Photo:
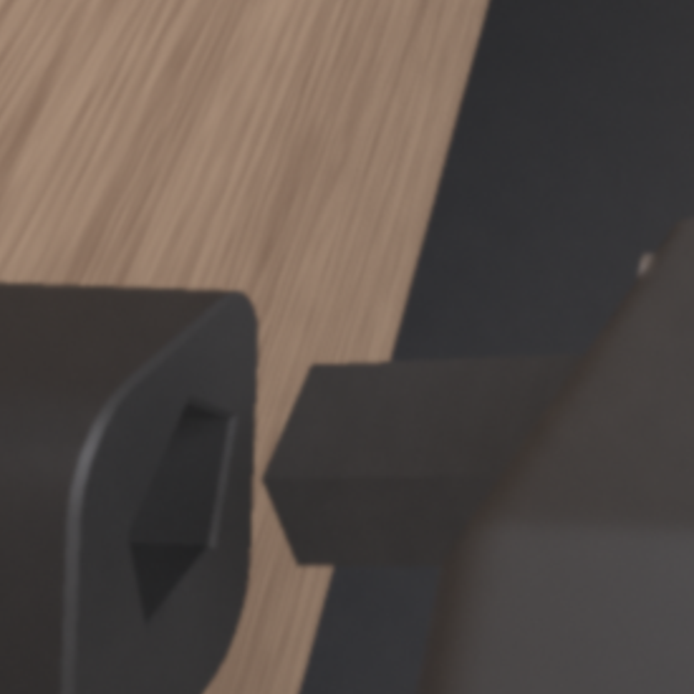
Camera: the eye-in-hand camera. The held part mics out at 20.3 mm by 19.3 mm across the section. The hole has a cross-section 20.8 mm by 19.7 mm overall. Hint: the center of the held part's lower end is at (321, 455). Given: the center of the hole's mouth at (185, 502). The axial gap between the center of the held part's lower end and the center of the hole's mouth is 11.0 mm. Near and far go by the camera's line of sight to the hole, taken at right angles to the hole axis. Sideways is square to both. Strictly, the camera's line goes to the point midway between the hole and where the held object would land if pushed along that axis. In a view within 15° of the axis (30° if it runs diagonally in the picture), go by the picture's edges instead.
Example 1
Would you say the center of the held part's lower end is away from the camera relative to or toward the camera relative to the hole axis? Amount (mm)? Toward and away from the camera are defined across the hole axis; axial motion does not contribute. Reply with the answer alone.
Away, 7.5 mm

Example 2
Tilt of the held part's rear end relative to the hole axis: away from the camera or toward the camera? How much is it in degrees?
Toward, 15 deg

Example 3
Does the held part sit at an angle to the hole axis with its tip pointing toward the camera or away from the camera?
Away

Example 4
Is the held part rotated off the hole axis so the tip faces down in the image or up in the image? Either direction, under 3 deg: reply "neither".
neither

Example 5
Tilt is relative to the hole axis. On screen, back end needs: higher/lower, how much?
Lower, 2°

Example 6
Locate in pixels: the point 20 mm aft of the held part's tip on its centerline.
(479, 452)

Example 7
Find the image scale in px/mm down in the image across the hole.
11.2

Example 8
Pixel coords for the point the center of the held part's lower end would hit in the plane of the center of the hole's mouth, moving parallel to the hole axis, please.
(227, 452)
